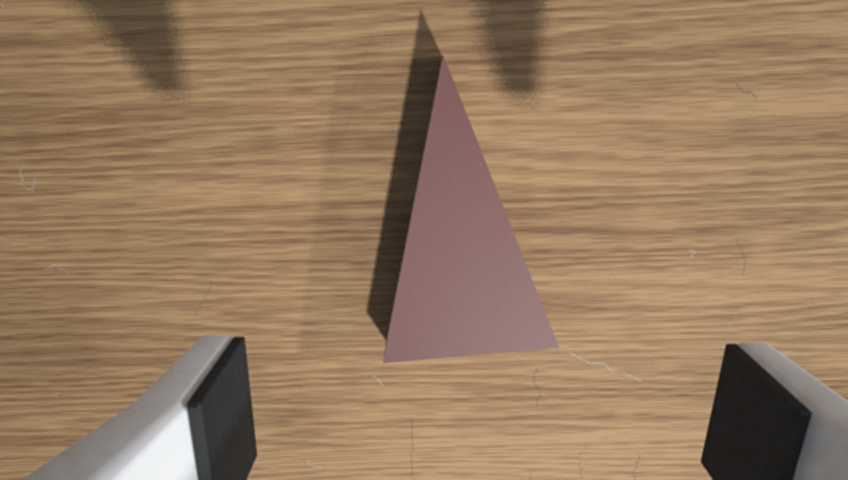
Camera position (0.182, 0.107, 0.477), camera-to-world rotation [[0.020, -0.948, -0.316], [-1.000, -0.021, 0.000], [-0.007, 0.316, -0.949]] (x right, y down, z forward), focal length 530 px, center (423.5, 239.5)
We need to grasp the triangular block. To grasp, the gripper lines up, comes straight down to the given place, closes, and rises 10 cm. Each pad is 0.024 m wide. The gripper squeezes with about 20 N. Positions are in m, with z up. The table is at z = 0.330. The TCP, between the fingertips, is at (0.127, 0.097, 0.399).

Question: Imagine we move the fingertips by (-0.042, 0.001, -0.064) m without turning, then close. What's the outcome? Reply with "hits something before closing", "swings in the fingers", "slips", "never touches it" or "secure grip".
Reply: never touches it
